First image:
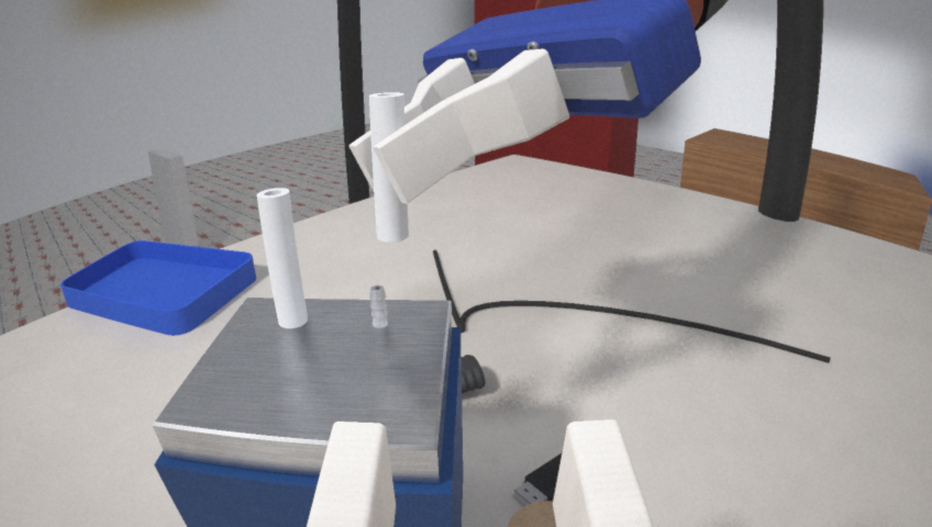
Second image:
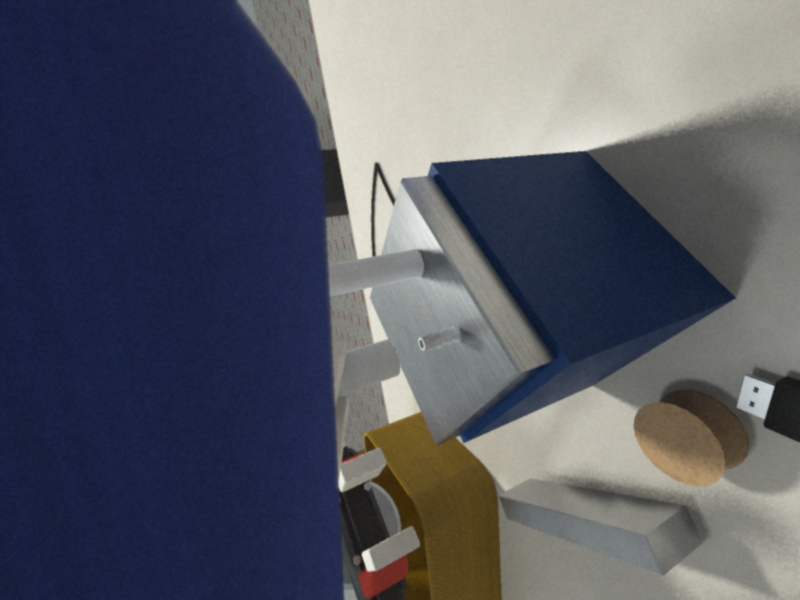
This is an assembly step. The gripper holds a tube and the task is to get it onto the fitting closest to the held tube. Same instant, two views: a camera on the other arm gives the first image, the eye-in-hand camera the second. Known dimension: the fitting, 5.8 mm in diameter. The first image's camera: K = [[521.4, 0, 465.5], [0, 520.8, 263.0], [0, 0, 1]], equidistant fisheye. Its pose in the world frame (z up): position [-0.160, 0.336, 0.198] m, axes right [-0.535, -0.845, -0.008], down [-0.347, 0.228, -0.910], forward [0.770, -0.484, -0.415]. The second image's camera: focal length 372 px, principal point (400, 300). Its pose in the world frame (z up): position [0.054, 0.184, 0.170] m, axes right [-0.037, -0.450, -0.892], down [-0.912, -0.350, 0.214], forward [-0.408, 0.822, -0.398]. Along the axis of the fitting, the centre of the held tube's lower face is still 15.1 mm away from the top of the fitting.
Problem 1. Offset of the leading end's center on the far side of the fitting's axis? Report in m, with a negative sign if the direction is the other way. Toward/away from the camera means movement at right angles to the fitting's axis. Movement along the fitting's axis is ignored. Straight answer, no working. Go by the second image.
-0.0107
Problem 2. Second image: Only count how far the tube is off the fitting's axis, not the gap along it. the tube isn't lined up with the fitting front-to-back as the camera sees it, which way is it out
forward, toward the camera
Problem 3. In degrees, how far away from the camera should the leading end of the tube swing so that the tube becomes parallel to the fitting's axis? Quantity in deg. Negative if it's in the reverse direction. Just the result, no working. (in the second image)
0.7
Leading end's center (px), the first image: (392, 236)
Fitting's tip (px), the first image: (377, 288)
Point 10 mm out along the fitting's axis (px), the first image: (374, 261)
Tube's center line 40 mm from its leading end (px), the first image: (387, 122)
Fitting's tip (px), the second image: (421, 344)
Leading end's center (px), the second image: (392, 357)
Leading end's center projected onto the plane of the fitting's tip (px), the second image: (436, 343)
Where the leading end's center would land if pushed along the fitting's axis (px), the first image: (395, 276)
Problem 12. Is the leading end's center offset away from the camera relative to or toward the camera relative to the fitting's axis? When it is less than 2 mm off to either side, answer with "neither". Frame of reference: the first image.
Away
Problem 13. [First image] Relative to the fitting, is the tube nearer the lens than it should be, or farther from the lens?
Farther
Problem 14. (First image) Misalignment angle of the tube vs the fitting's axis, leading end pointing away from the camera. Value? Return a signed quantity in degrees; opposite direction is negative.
1.1
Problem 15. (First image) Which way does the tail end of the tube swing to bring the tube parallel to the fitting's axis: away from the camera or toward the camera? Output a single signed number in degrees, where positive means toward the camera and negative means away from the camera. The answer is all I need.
-1.1
